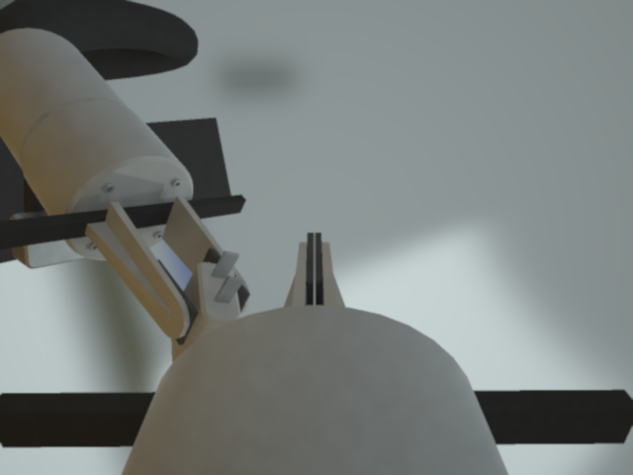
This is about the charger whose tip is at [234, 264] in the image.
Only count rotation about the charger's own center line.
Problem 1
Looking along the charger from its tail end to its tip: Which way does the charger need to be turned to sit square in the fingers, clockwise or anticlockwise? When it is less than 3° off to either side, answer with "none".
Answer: Clockwise
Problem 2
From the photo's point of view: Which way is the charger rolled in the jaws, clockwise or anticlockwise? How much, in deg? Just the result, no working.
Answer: Clockwise, 27°
